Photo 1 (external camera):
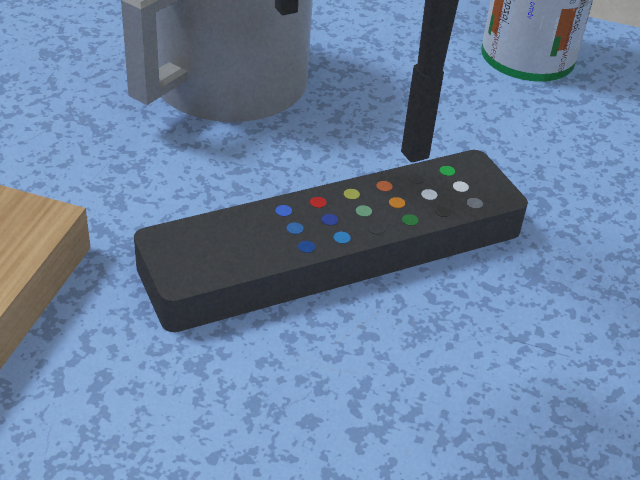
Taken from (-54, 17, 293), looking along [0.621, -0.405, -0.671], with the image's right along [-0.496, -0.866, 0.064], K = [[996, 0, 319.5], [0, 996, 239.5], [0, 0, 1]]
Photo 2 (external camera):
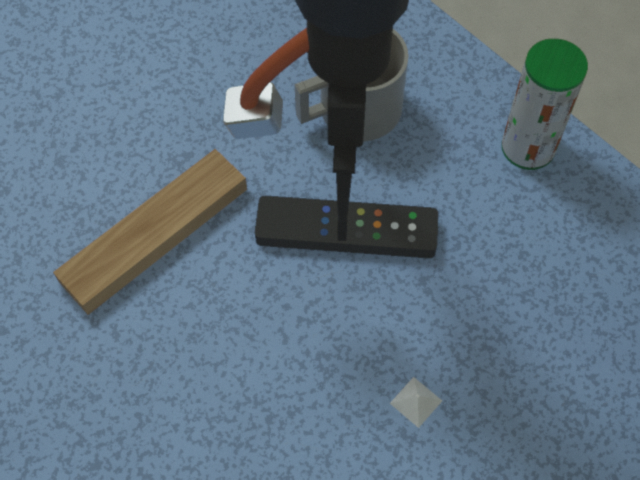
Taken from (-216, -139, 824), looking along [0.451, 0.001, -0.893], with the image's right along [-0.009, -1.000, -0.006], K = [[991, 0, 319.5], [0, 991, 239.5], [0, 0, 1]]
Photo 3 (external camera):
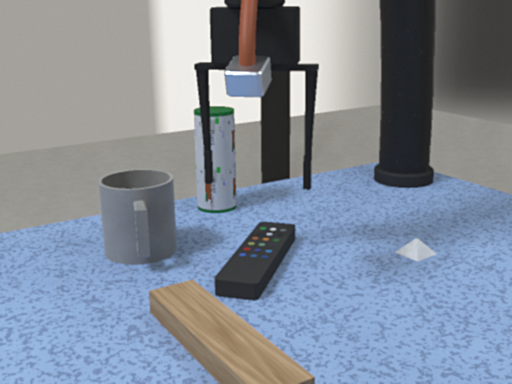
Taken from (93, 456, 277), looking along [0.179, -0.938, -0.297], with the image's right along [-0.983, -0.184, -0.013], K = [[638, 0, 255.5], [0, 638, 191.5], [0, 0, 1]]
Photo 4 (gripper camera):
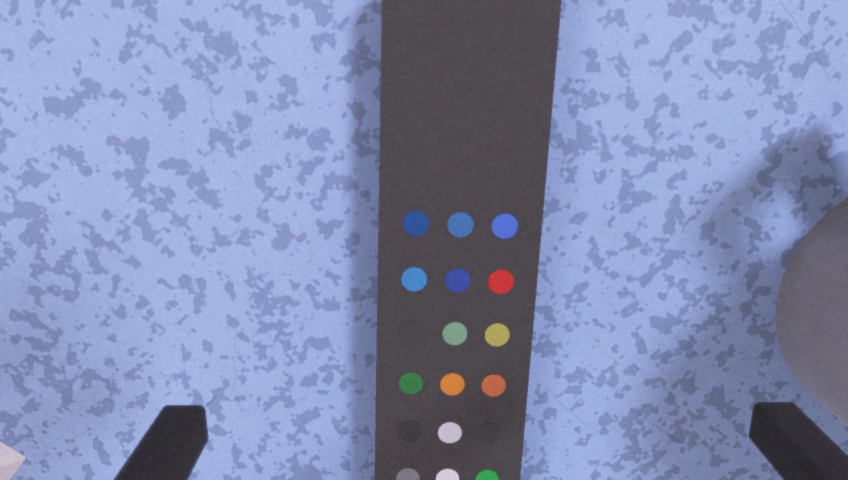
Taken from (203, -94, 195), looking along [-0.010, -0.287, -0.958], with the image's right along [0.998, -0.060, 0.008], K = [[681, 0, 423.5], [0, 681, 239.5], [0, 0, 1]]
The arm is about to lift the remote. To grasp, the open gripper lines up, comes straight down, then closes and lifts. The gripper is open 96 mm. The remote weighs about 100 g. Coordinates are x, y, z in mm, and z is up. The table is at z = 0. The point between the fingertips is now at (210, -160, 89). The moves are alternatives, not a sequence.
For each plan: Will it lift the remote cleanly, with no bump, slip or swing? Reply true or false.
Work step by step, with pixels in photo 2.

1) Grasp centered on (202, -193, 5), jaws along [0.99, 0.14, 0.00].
Open fingertips: (370, 190) and (388, 281)
Their height above the table: 5 mm
Way in: clear.
The fingers overlap it by 13 mm from their tips.
Width at the pads: 46 mm
Once gripped, the pads press on it about 15° from head-on.
Weight: about 100 g
Center of mass: (346, 226), 29 mm horizontally from the middle of where it's gripped
The pads can hold that.
Answer: true

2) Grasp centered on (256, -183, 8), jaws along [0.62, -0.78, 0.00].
Open fingertips: (327, 211) and (404, 156)
Their height above the table: 8 mm
Way in: a finger hits the remote at (319, 208).
Answer: false

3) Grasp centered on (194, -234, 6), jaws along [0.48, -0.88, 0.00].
Open fingertips: (378, 265) and (467, 219)
Their height above the table: 6 mm
Way in: clear.
The fingers overlap it by 12 mm from their tips.
They meet a corner or a slope.
That's too steep for friction to hold.
Answer: false

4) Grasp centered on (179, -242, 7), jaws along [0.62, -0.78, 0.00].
Open fingertips: (393, 285) and (471, 226)
Their height above the table: 7 mm
Way in: clear.
The fingers overlap it by 10 mm from their tips.
They meet a corner or a slope.
That's too steep for friction to hold.
Answer: false

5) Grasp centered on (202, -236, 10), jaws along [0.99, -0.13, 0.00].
Open fingertips: (421, 279) and (429, 187)
Their height above the table: 10 mm
Way in: clear.
The fingers overlap it by 8 mm from their tips.
Width at the pads: 44 mm
Once gripped, the pads press on it head-on.
Weight: about 100 g
Center of mass: (346, 226), 73 mm horizontally from the middle of where it's gripped
The pads can hold that.
Answer: true
